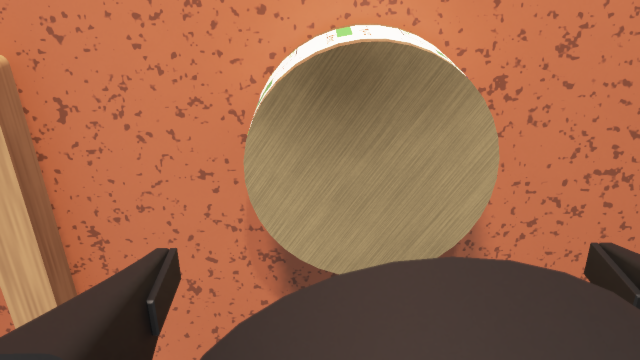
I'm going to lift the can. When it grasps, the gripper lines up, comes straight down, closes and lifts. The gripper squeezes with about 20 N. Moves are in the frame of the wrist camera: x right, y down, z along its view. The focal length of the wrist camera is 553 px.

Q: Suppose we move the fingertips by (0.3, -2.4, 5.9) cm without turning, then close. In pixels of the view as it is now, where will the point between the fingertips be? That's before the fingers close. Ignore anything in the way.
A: (371, 164)

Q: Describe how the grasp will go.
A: It's held firmly, and lifts cleanly.

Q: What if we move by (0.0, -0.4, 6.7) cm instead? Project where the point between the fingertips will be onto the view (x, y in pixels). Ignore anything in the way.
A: (361, 220)

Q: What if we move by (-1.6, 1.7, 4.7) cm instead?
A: (314, 290)
